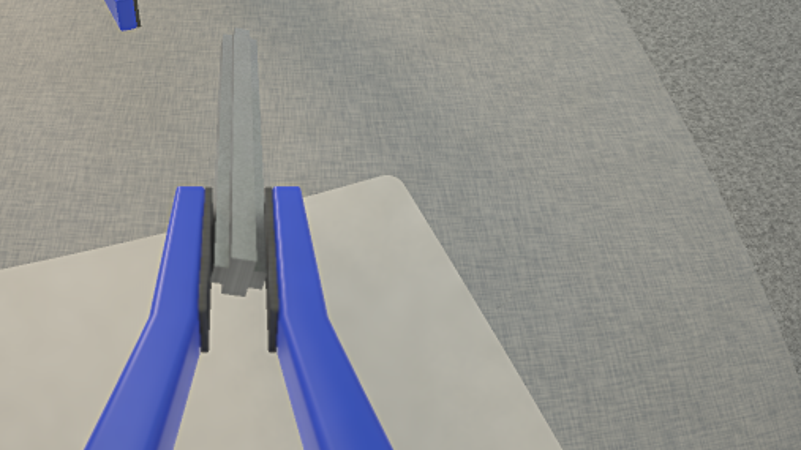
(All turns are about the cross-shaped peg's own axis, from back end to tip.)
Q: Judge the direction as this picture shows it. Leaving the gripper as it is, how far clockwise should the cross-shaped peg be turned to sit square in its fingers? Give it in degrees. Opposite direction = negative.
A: -12
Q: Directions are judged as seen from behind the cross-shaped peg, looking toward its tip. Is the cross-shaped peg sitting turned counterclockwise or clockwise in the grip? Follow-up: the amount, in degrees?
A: 12° clockwise
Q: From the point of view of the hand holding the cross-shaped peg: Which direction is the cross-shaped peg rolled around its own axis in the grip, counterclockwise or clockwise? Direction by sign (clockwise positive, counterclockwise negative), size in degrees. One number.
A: 12
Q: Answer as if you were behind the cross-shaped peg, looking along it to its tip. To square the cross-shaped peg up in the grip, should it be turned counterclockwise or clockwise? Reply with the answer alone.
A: Counterclockwise
